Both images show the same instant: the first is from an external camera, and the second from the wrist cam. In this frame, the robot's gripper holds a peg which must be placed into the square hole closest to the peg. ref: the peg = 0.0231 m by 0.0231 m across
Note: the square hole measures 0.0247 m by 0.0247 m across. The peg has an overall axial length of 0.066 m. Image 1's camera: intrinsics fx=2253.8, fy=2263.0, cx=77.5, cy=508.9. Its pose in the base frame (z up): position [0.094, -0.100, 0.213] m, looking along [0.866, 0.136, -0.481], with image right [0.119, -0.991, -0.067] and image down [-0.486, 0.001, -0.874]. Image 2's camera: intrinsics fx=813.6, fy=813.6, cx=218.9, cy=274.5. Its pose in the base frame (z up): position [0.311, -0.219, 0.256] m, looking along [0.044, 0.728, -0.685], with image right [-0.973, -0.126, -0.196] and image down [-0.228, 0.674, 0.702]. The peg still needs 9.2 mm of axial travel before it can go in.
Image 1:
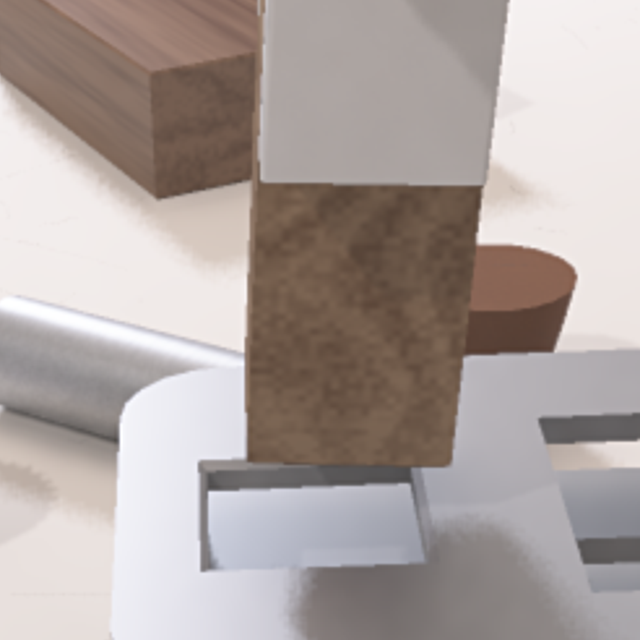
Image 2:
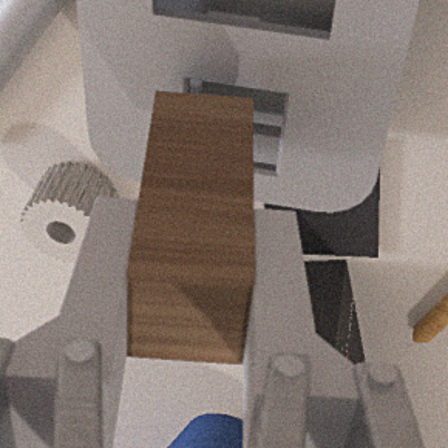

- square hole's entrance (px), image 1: (313, 509)
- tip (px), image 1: (343, 411)
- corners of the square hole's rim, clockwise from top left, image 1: (206, 463), (410, 455), (430, 558), (209, 566)
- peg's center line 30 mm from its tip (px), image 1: (360, 188)
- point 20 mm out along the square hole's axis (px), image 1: (310, 352)
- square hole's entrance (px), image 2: (232, 128)
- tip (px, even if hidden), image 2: (201, 133)
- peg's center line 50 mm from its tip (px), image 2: (191, 269)
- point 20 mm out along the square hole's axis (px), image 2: (217, 176)
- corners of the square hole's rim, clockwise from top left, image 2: (187, 80), (285, 95), (275, 173), (185, 159)
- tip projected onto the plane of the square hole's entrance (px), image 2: (209, 111)
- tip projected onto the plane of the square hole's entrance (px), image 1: (344, 481)
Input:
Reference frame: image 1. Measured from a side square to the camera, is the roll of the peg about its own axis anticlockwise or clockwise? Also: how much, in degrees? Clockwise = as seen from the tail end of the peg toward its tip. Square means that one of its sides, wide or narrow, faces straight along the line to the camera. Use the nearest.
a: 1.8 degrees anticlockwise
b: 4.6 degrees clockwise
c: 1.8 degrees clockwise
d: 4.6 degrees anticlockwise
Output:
d
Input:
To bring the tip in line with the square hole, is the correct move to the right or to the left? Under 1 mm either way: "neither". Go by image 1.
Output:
left
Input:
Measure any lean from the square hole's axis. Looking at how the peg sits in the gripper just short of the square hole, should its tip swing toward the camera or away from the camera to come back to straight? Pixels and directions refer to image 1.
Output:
Its tip should swing 9.6° toward the camera.
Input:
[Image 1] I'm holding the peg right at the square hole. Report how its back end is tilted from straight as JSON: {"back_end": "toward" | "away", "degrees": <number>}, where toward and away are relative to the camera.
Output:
{"back_end": "toward", "degrees": 9.6}
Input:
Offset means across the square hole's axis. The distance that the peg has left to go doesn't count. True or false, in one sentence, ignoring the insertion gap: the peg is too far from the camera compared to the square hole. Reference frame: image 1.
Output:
True, it is too far from the camera.
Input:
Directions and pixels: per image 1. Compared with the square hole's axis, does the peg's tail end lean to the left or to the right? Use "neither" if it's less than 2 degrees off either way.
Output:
right
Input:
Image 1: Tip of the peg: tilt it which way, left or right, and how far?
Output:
3.9° to the right
